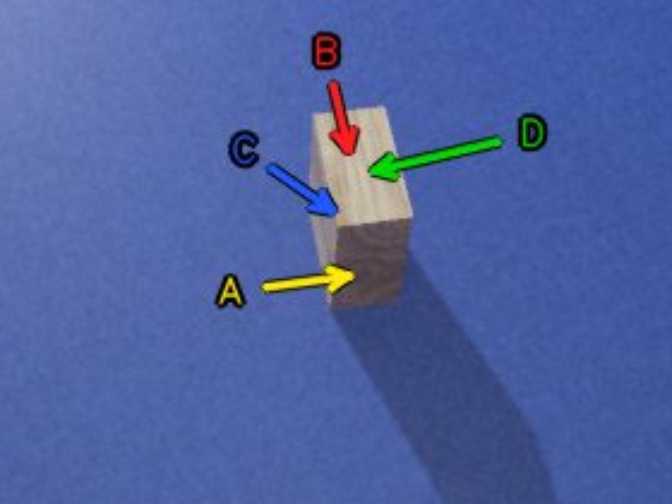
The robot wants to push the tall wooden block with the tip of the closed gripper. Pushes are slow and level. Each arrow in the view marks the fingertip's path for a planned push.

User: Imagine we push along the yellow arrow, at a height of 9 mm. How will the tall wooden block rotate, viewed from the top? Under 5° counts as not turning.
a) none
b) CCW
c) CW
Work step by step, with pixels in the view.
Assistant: The push goes from [265, 287] to [348, 276].
In the view, it goes mostly right.
The center of mass is at [356, 210]. Projected to the push's height, it's at [353, 241].
The push's line passes below the center of mass.
Pushing right, below the center of mass, turns it counterclockwise.
Answer: b
